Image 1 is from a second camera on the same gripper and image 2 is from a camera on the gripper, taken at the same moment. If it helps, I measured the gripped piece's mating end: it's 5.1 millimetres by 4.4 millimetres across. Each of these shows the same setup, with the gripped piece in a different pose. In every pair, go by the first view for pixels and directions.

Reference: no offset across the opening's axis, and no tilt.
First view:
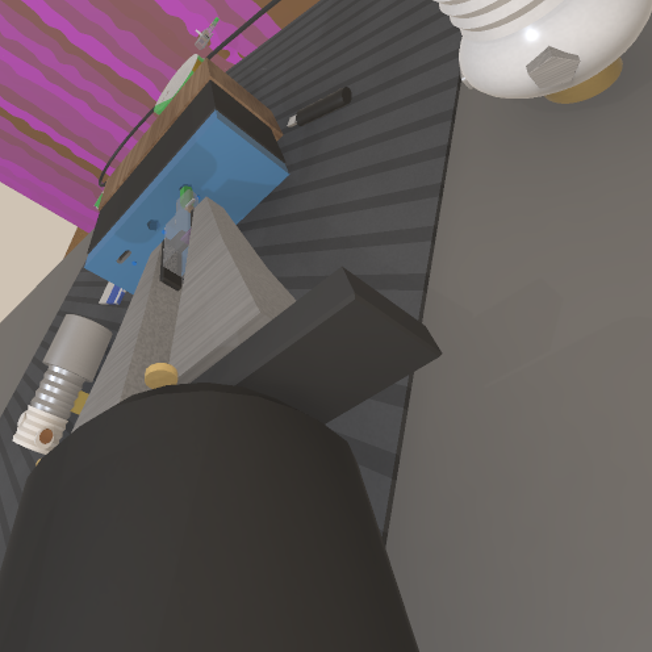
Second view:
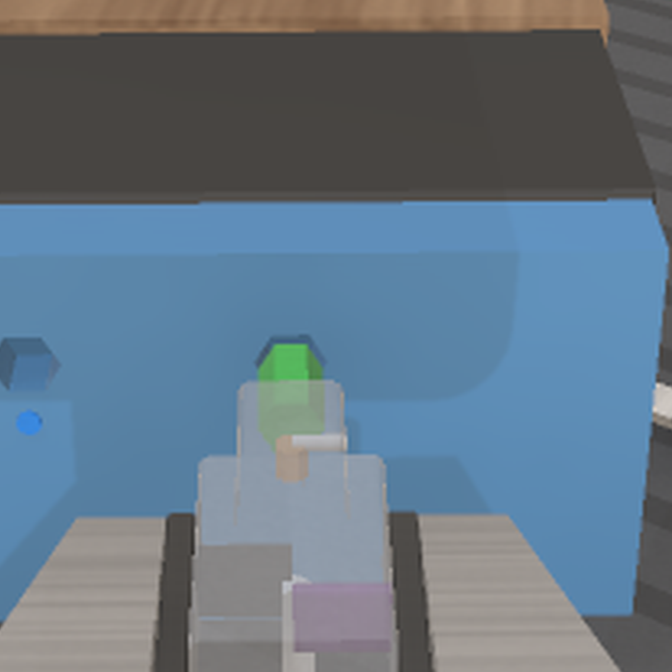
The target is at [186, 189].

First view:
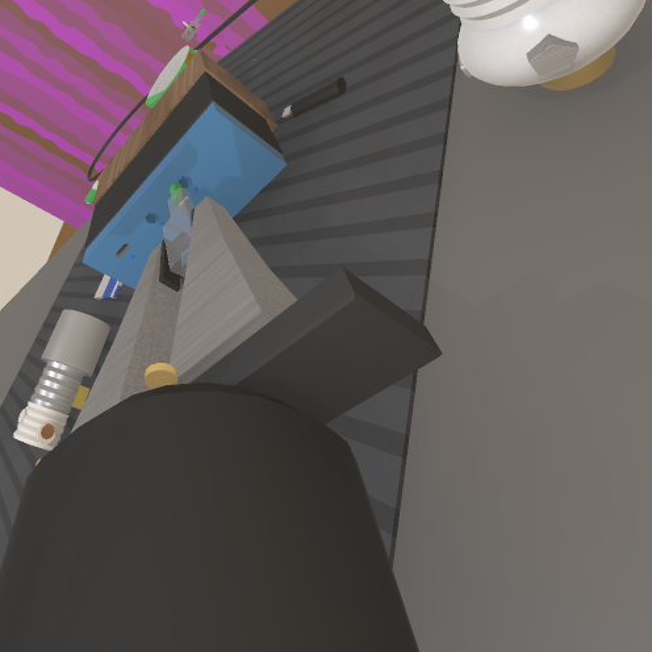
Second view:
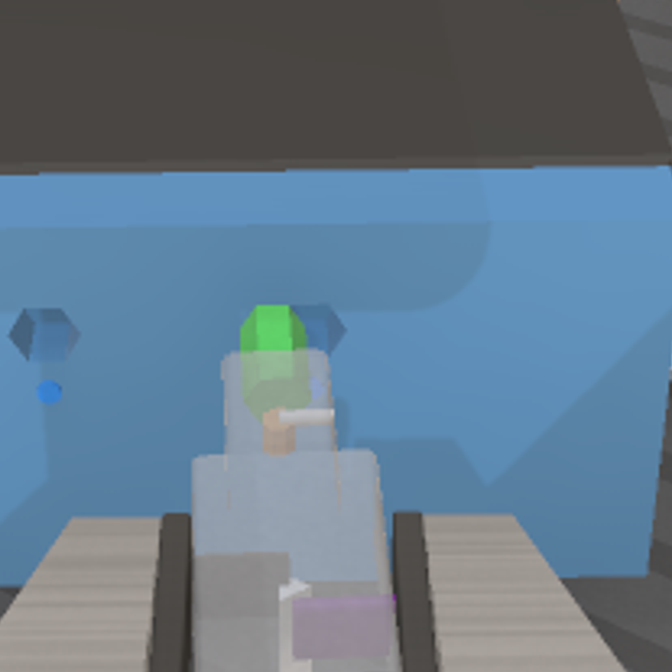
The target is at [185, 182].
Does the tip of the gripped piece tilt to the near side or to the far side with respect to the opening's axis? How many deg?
3° to the near side

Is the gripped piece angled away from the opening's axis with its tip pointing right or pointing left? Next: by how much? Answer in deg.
6° left

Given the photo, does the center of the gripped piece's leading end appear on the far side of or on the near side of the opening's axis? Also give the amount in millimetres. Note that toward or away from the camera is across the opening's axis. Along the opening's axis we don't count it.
0.8 mm to the far side

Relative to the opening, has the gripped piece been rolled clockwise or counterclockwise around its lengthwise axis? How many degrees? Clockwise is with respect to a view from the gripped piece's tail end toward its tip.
0°

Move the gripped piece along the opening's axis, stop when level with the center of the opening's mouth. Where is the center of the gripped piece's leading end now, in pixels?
[175, 184]

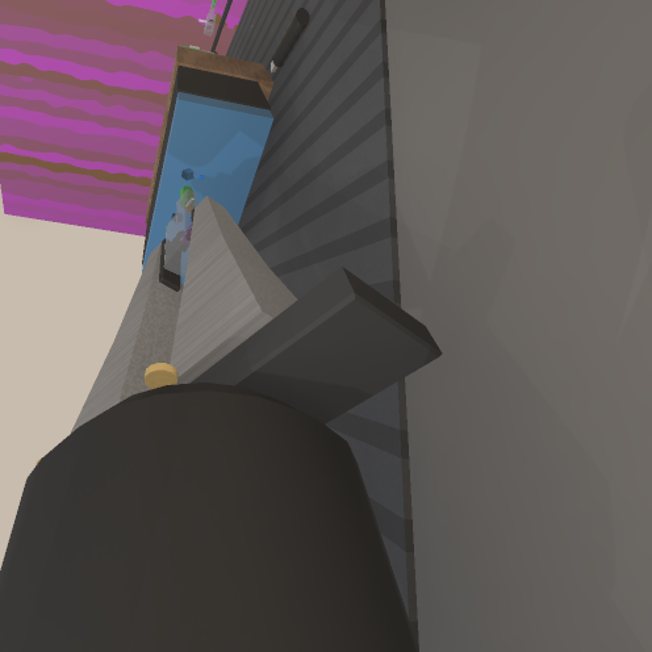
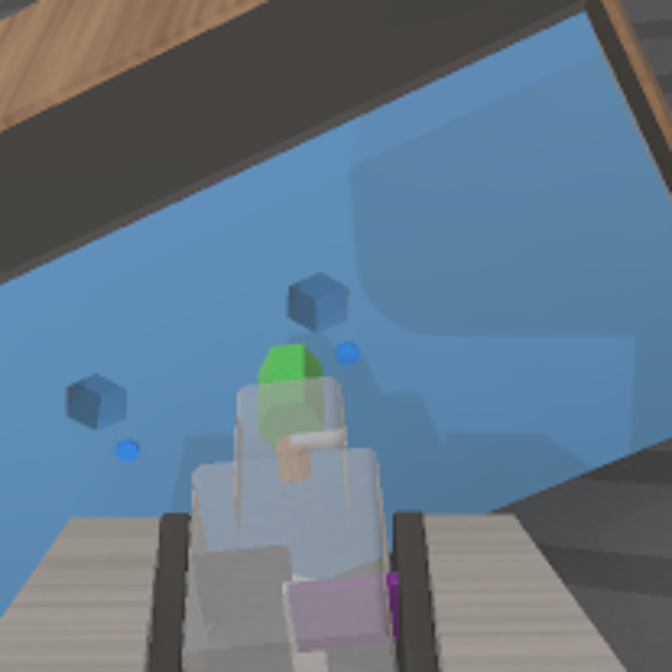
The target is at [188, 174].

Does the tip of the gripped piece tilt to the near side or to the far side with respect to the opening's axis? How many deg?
0°

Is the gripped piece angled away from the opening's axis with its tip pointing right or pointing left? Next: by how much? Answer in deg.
0°

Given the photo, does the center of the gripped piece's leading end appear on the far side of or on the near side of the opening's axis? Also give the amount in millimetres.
2.4 mm to the far side

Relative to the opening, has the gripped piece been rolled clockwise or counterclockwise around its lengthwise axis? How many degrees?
20° clockwise

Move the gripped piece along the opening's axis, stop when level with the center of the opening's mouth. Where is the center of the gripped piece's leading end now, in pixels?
[186, 179]

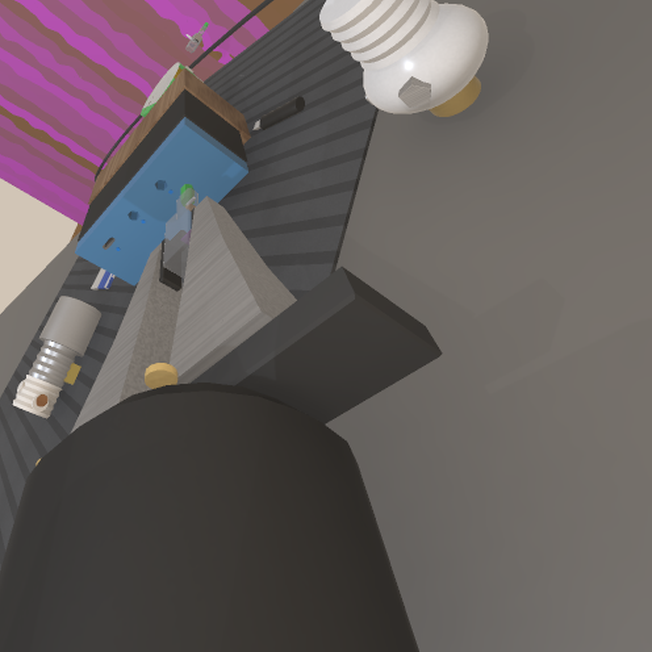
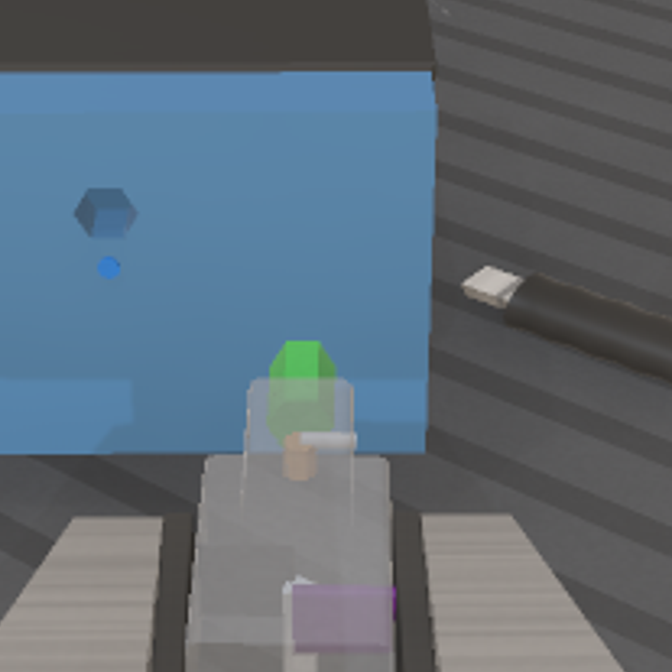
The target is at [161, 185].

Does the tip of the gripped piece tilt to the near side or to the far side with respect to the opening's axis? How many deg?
1° to the near side

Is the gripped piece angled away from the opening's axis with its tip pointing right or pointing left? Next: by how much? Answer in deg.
0°

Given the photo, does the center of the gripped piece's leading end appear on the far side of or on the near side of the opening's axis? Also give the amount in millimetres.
13.6 mm to the near side

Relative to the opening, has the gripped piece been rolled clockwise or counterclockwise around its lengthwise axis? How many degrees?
0°

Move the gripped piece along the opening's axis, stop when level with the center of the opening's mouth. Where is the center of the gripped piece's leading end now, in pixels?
[187, 158]

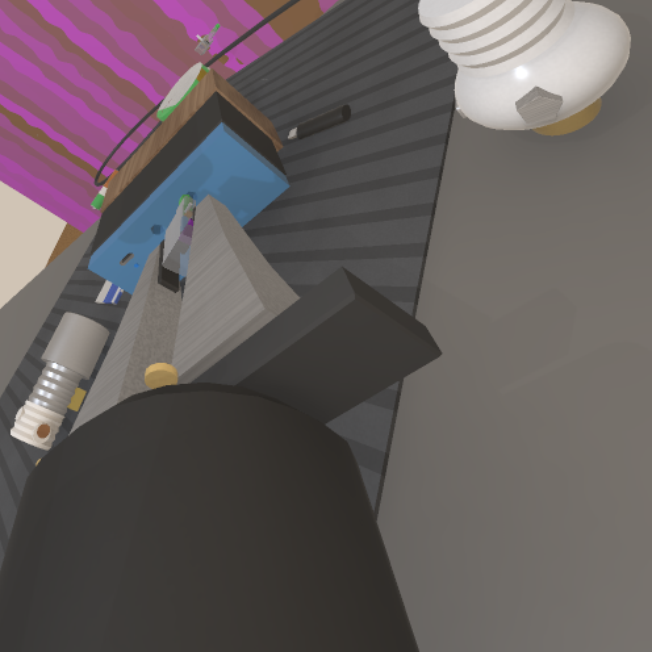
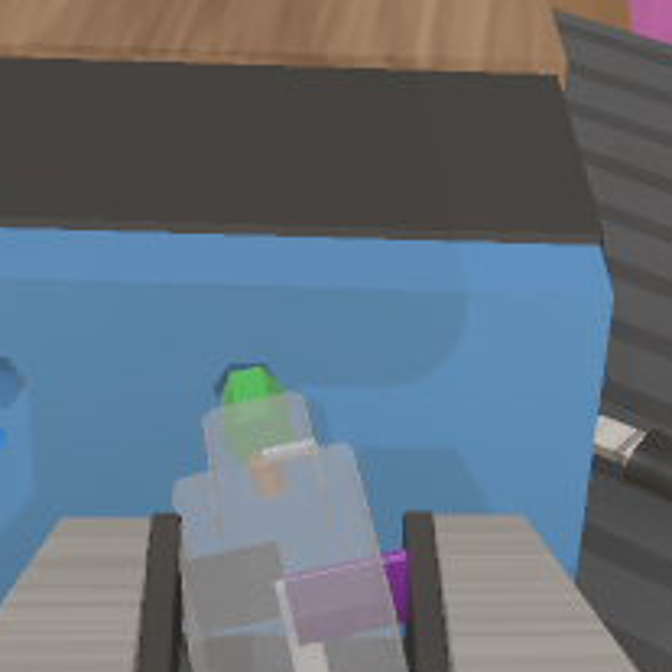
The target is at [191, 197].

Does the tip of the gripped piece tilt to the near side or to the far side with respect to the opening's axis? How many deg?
7° to the far side

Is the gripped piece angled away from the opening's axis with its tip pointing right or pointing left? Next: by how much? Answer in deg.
0°

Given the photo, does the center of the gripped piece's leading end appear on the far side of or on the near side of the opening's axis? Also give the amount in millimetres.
2.2 mm to the near side

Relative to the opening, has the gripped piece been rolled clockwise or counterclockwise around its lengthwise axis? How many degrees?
13° counterclockwise

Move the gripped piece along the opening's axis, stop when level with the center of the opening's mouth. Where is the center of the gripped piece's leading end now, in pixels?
[185, 192]

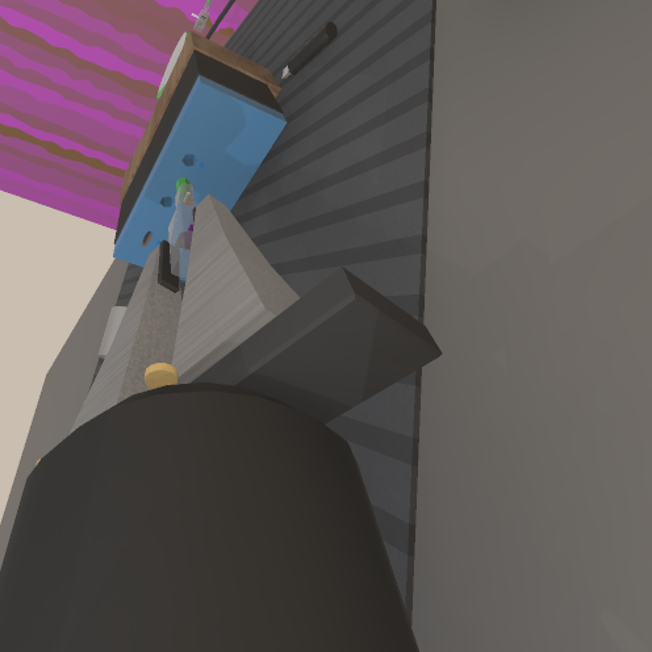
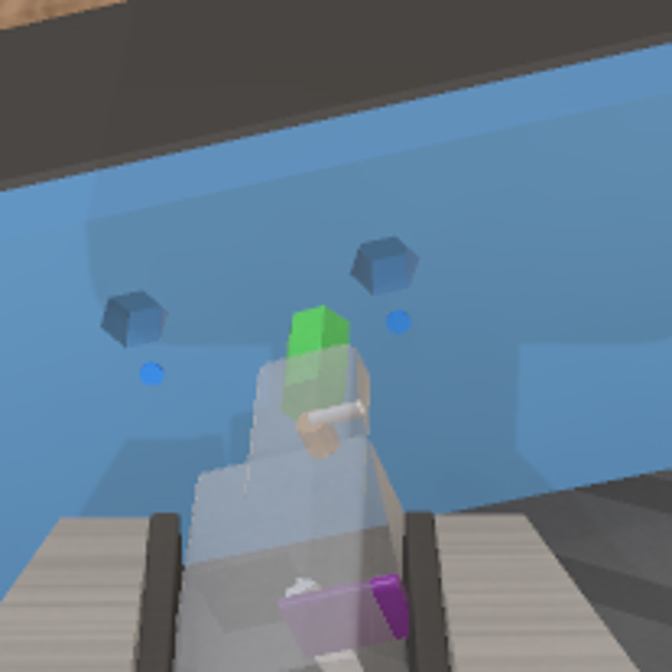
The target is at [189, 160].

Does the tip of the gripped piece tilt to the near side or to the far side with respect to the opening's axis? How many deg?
8° to the near side

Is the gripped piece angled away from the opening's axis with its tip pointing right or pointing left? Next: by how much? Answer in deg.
2° left

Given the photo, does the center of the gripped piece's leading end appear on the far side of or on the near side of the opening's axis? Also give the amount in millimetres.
4.7 mm to the far side

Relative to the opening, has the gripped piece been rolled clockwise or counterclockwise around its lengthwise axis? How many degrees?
7° counterclockwise

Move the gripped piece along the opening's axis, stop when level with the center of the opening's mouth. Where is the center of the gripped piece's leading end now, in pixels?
[182, 171]
